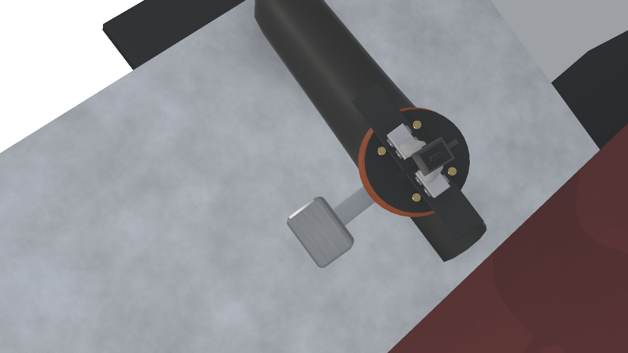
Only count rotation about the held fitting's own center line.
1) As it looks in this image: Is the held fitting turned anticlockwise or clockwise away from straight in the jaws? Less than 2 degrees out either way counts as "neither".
clockwise
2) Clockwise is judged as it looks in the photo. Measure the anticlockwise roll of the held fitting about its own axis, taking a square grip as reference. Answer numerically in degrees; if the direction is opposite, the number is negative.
-5
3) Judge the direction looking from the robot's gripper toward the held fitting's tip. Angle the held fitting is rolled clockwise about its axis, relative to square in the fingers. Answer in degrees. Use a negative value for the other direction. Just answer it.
-5
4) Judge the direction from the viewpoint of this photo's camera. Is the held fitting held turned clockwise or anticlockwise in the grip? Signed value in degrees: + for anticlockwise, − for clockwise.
-5
